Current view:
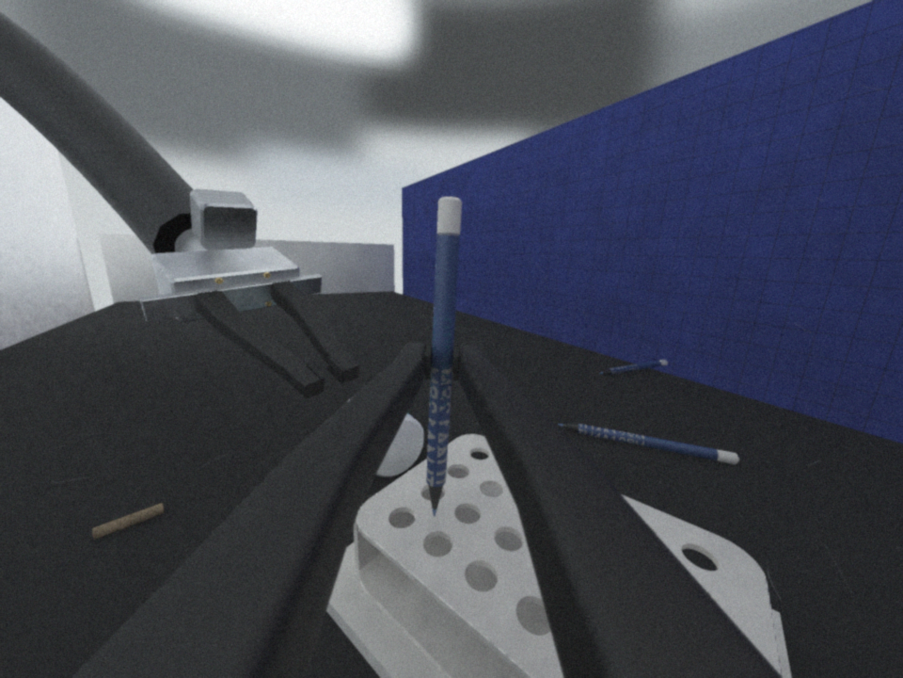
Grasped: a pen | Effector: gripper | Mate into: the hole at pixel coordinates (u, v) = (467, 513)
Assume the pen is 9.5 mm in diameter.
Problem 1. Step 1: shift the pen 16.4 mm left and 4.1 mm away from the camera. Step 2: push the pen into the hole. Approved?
No. That move goes the wrong way. Swing the pen's tail end 3 degrees towards the camera, pivoting on its bottom. Move the pen 16.4 mm right and 4.1 mm away from the camera. Then slide it straight in.
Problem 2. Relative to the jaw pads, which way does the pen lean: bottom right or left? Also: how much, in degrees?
2 degrees left
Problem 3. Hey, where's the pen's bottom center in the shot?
(434, 515)
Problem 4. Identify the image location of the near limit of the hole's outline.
(467, 523)
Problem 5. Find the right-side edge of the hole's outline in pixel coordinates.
(480, 513)
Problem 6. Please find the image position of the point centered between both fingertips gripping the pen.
(442, 354)
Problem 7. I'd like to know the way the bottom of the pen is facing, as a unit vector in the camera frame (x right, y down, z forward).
[-0.05, 0.98, 0.19]
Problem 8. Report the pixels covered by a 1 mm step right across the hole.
2.0
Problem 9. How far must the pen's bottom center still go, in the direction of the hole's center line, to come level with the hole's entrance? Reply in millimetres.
1.1 mm
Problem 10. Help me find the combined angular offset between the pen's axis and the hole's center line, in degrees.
3
